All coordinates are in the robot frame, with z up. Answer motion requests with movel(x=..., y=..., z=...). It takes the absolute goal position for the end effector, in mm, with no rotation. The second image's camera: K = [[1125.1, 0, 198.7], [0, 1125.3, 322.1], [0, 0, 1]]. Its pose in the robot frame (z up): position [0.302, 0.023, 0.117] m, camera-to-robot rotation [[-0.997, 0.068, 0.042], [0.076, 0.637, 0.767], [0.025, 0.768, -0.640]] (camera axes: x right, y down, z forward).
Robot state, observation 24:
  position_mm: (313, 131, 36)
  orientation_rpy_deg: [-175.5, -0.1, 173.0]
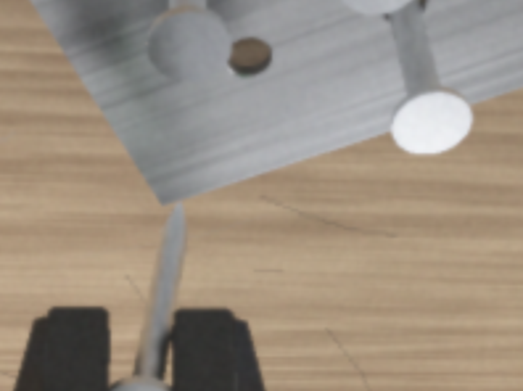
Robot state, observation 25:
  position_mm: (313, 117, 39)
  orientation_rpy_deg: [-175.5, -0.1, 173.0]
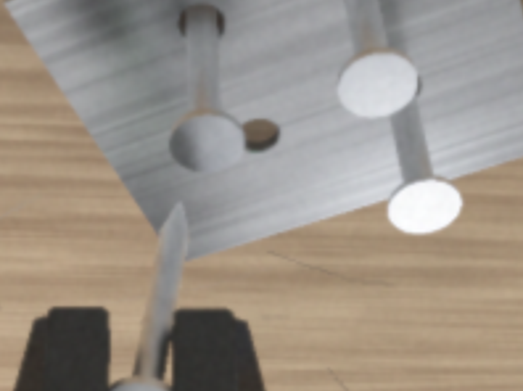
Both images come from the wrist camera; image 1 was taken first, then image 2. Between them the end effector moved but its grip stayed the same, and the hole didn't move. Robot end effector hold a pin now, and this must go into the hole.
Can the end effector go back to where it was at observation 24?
movel(x=313, y=131, z=36)
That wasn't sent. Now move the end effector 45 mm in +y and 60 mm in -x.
movel(x=253, y=162, z=39)
